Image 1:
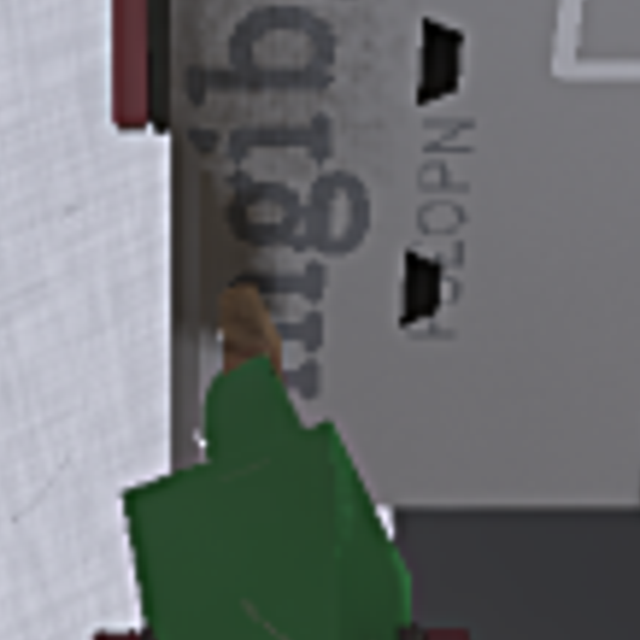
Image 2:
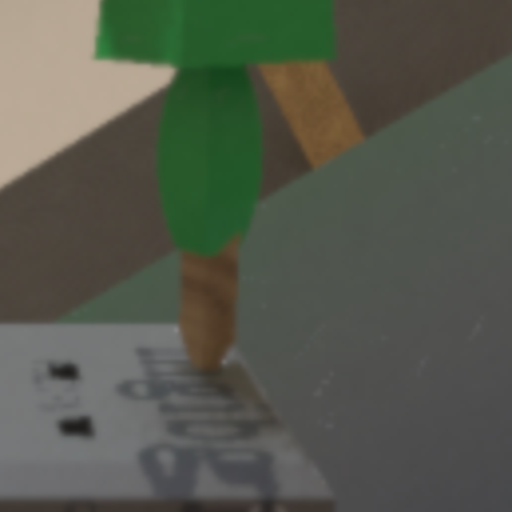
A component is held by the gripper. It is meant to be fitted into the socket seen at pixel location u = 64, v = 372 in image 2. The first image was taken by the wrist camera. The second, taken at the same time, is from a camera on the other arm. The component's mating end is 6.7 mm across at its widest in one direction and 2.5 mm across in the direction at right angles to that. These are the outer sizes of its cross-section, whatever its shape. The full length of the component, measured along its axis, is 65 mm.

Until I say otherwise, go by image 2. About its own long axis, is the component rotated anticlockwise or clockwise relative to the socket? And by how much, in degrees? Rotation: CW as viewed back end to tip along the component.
23.0° anticlockwise

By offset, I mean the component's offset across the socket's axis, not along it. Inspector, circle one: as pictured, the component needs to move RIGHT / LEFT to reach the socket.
Left

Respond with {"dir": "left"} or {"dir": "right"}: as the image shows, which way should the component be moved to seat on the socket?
{"dir": "left"}

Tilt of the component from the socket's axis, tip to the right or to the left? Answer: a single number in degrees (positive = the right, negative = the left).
1.1
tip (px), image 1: [251, 299]
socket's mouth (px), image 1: [421, 289]
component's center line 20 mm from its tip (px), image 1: [264, 476]
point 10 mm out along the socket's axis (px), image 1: [432, 374]
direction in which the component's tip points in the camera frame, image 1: [-0.04, -0.70, 0.72]
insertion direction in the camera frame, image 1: [-0.02, -0.70, 0.72]
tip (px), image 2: [202, 366]
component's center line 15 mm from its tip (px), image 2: [207, 194]
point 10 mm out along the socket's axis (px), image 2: [66, 258]
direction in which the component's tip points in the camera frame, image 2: [0.02, 0.93, 0.36]
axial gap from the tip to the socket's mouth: 0.4 mm
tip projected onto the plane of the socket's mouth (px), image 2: [202, 370]
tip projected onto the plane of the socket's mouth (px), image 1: [251, 296]
